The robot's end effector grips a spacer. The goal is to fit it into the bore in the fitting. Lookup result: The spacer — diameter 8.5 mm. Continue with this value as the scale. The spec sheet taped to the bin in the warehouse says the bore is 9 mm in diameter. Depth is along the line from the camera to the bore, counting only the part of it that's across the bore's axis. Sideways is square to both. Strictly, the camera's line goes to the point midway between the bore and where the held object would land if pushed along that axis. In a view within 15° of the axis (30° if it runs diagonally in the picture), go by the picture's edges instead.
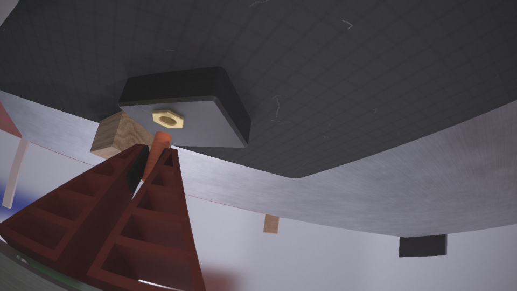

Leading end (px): [163, 135]
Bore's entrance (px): [167, 121]
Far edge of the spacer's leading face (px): [162, 138]
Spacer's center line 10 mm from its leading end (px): [158, 153]
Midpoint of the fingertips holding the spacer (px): [158, 154]
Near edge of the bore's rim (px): [168, 117]
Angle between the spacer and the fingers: 28 degrees
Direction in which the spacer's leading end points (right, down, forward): [0.13, -0.90, 0.43]
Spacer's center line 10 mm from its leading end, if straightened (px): [158, 154]

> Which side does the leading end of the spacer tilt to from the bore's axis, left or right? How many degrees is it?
Right, 2 degrees
